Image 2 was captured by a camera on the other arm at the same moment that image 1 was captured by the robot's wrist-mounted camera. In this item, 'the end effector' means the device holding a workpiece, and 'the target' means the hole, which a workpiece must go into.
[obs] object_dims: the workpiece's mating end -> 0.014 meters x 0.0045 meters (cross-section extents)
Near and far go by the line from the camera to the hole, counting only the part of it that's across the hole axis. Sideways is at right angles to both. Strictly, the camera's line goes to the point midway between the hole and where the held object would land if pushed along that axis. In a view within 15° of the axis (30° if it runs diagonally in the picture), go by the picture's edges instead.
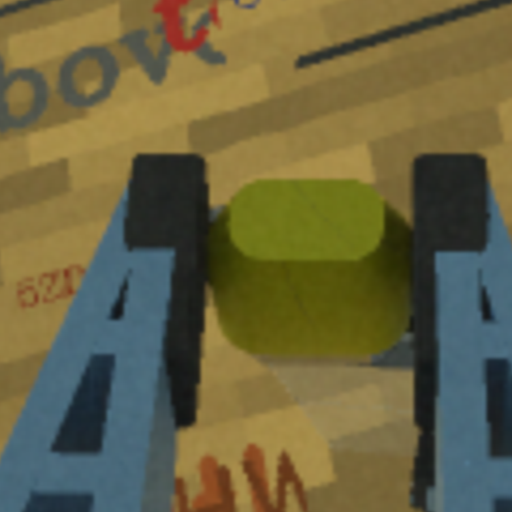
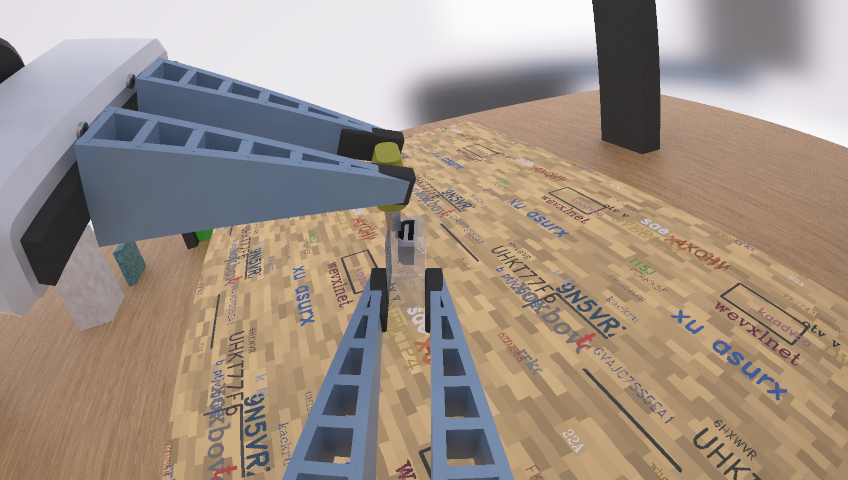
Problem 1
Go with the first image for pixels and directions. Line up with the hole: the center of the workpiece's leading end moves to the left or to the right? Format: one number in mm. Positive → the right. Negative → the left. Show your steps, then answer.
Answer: Tip at (317, 343), hole at (384, 305)
Gap along the axis ≈ 1.8 mm
Pushed straight in, it lands at (322, 351)
Its miss has a component of 77.1 px to the left
Scale that way ≈ 10.92 px/mm
Offset = 77.1 / 10.92 = 7.1 mm
Answer: 7.1
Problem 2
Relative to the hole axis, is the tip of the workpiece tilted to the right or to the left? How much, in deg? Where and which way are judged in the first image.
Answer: left, 11°
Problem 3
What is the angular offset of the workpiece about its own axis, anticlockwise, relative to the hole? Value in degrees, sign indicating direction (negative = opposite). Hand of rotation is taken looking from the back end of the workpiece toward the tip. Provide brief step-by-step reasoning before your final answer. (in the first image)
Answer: Across its tip, its midline runs from (239, 342) to (394, 343)
Matched to the hole, that would run from (241, 330) to (393, 356)
So it's rolled about 10° anticlockwise
Answer: 10
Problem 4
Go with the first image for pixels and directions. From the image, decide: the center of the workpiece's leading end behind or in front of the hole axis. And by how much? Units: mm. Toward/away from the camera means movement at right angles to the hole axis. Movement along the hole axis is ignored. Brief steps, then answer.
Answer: The first image: tip at (317, 343), hole at (384, 305)
The second image: tip at (391, 218), hole at (406, 230)
Let g be the gap along the axis, d the offset away from the first image's camera, and s the offset to the right in the first image
s ≈ -7.1 mm
In the first image it looks 0.0 mm out along the axis: 0.48 g + 0.87 d + 0.04 s = 0.0
In the second image it looks 4.0 mm out along the axis: 0.89 g + 0.27 d - 0.37 s = 4.0
Solving: g = 1.7 mm, d = -0.6 mm
Answer: in front, 0.6 mm
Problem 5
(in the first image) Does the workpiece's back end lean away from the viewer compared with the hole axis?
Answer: no
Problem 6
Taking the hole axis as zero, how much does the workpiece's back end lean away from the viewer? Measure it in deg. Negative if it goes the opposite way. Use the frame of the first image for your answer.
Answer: -9
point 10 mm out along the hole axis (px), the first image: (357, 257)
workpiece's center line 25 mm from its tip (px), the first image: (307, 225)
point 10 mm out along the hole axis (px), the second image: (405, 202)
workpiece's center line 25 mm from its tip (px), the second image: (387, 154)
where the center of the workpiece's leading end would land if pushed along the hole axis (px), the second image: (392, 223)
